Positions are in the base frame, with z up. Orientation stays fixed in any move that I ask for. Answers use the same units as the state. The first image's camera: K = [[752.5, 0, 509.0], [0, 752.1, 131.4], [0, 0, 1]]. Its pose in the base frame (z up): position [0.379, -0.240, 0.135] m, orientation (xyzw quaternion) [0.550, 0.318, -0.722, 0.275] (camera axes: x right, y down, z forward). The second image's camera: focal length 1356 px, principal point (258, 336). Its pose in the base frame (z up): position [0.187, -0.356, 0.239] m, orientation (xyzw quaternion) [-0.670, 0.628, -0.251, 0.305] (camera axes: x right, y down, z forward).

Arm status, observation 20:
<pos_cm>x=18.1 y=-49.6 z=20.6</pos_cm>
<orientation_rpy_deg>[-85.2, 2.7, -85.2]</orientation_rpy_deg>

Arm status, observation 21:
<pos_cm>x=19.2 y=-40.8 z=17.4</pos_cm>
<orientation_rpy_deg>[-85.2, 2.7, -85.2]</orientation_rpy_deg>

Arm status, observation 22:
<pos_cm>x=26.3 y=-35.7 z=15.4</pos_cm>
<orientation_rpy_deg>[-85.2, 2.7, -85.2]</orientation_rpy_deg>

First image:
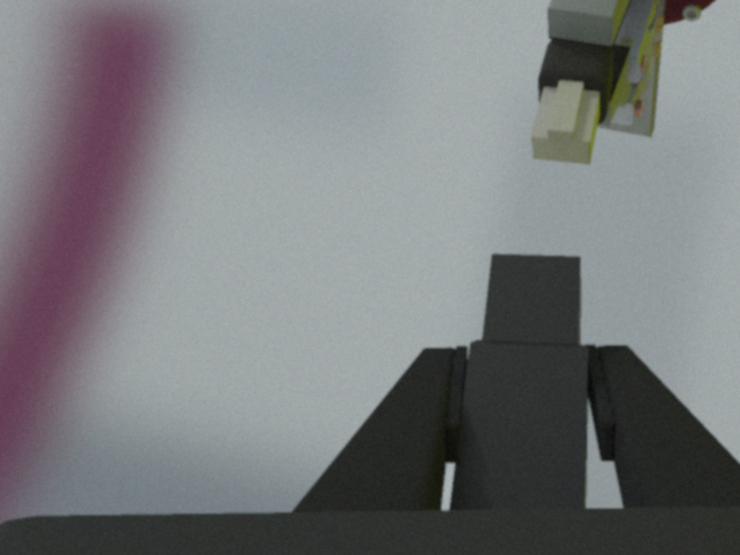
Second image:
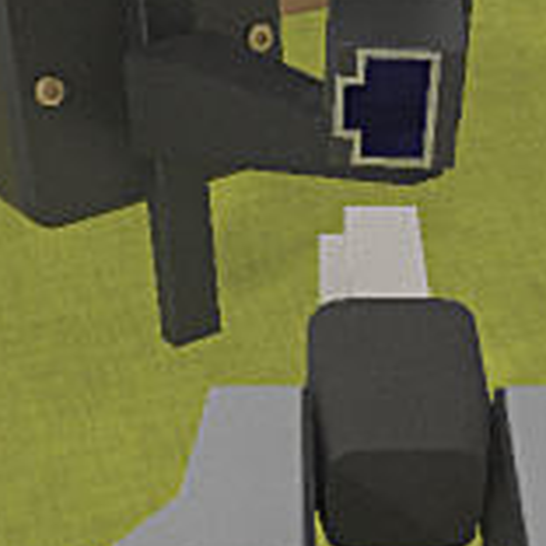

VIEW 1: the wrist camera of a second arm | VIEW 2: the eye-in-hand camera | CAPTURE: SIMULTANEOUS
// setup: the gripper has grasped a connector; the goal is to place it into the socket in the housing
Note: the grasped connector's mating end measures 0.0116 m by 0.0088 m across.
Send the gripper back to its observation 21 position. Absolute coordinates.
x=19.2 y=-40.8 z=17.4
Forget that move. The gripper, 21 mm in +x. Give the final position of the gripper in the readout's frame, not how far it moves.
x=28.4 y=-35.7 z=15.4
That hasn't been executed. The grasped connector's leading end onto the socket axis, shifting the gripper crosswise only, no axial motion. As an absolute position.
x=26.3 y=-35.8 z=15.7
